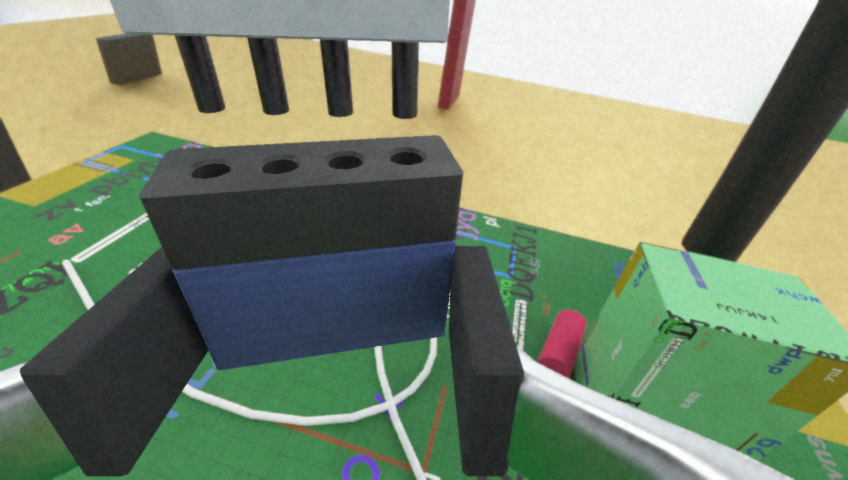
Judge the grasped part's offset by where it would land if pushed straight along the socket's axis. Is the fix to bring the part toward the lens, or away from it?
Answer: Toward the lens, 3.4 mm.
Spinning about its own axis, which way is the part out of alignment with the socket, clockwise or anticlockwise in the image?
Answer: It's out clockwise.
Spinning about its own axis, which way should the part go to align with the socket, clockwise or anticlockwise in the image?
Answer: It should go anticlockwise.
